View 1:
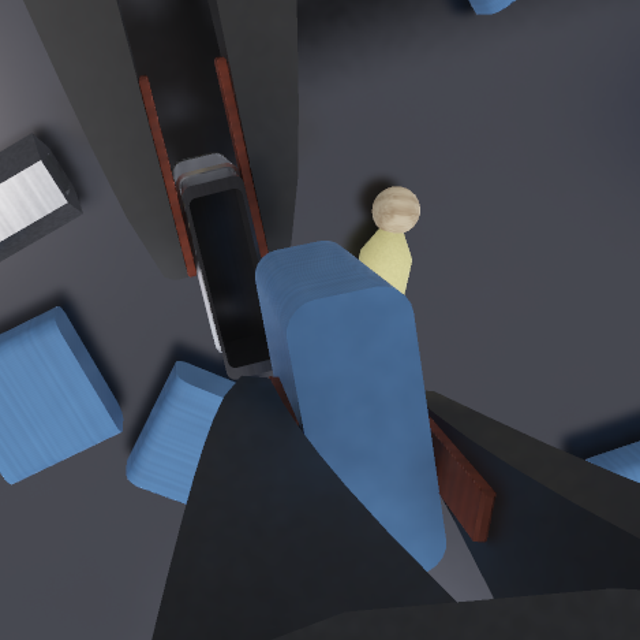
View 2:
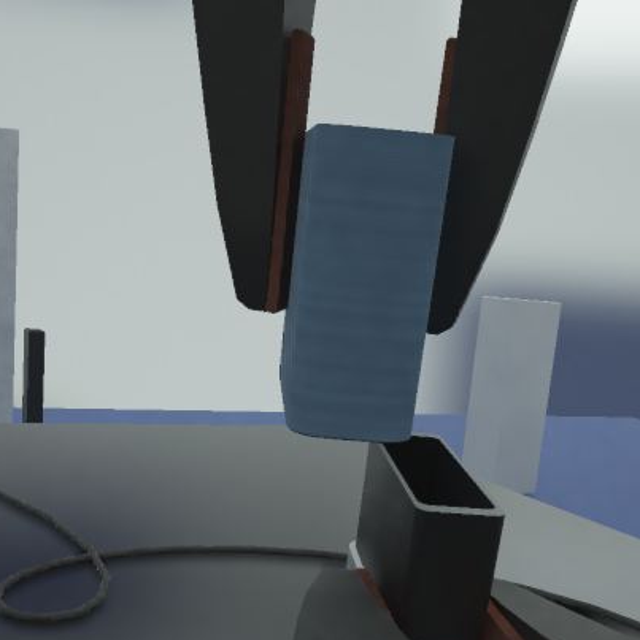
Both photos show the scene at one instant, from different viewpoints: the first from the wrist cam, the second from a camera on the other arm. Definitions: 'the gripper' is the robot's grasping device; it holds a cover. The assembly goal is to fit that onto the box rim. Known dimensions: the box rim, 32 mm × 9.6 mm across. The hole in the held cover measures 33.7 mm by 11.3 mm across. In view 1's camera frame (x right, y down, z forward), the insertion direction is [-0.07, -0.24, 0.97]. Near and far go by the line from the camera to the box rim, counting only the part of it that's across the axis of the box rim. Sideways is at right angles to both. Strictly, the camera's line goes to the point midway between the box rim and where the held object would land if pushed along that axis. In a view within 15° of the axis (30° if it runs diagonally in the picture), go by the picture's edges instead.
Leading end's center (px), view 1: [317, 359]
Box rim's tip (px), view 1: [235, 280]
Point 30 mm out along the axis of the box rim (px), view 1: [255, 330]
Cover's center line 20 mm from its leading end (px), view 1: [344, 403]
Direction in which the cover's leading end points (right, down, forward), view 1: [-0.07, -0.24, 0.97]
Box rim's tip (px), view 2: [429, 466]
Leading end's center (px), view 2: [337, 403]
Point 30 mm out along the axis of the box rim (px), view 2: [469, 207]
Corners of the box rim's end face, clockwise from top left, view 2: [369, 428], [438, 433], [508, 516], [417, 510]
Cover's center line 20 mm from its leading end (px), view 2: [355, 249]
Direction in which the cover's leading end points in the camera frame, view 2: [-0.09, 0.95, 0.31]
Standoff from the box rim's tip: 3.5 mm
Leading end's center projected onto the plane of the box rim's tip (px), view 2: [334, 428]
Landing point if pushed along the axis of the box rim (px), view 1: [313, 352]

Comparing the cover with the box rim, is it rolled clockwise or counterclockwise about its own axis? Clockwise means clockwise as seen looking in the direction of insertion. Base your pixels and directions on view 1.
Clockwise

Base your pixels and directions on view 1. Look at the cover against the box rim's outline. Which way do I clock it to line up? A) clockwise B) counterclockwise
B

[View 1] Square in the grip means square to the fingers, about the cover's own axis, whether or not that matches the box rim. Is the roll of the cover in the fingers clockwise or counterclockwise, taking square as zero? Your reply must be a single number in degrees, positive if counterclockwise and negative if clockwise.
17

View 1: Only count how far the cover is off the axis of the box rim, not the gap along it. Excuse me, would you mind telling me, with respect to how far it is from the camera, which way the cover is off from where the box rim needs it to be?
Too far from the camera

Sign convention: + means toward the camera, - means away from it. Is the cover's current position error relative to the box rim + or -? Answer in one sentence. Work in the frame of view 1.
The error is -.

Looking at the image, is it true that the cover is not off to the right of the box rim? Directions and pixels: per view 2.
Yes
